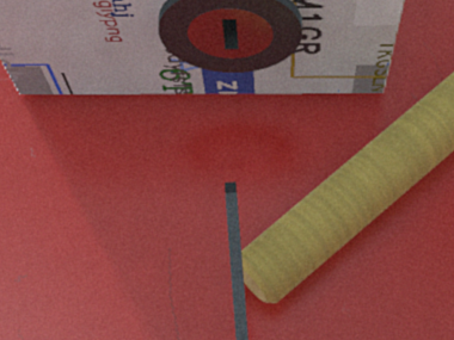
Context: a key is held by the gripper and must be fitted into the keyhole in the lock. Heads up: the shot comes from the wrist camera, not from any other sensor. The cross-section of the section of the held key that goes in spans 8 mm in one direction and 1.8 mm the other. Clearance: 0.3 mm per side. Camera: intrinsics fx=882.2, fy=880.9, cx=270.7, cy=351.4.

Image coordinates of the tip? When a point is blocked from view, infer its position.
[230, 184]

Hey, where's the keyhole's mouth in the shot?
[230, 34]

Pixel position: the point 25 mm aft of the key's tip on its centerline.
[242, 336]

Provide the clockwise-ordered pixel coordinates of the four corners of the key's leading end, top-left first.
[224, 182], [236, 181], [236, 187], [225, 188]

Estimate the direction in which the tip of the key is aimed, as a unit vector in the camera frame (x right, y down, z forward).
[-0.08, -0.97, 0.21]

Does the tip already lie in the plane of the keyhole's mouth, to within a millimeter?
no

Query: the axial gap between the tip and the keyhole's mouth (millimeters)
25.0 mm

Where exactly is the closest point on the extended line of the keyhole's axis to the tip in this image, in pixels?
[228, 176]

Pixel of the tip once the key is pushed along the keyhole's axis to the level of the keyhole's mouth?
[232, 45]

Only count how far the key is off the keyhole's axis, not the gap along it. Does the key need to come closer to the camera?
Yes.

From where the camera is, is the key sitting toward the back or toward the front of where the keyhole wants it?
back

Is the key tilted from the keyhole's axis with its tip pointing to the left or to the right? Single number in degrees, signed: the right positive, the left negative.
-4.7

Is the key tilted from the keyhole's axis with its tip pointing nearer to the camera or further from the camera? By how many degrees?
nearer, 0.8°

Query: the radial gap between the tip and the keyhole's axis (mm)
3.2 mm
